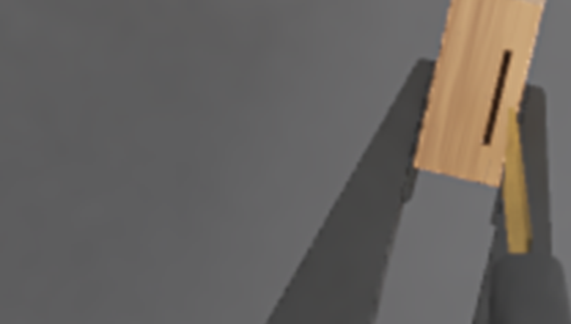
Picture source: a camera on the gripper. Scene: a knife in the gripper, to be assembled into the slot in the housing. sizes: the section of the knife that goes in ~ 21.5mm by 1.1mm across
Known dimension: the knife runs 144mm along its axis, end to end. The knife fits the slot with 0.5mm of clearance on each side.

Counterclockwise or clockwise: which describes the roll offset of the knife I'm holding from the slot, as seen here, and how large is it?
Counterclockwise, 10°.
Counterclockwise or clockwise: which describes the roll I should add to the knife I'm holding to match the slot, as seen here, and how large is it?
Clockwise, 10°.
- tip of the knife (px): (507, 137)
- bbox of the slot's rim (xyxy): [481, 48, 513, 146]
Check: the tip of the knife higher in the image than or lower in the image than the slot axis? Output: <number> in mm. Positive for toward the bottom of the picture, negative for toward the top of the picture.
9
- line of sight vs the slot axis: 11°
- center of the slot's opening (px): (497, 98)
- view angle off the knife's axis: 25°
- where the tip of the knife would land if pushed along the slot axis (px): (508, 135)
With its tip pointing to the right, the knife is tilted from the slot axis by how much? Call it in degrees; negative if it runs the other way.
-6
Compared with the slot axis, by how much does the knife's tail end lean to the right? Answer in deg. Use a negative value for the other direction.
6
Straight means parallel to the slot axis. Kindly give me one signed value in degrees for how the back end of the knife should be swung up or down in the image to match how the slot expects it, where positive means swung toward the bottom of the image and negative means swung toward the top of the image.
-13°
